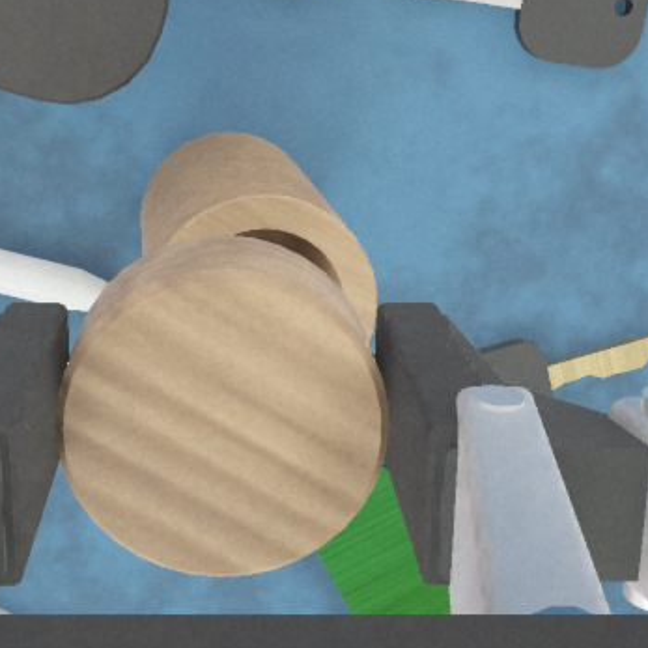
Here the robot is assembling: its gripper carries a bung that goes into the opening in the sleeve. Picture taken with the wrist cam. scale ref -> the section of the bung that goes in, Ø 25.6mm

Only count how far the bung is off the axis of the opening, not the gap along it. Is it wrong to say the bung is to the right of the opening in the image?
Yes
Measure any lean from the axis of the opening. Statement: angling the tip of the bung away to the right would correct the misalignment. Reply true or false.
false
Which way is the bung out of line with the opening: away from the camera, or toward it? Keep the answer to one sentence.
It is out of line toward the camera.
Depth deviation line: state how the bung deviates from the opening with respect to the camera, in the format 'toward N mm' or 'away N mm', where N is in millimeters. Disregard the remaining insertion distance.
toward 6.5 mm
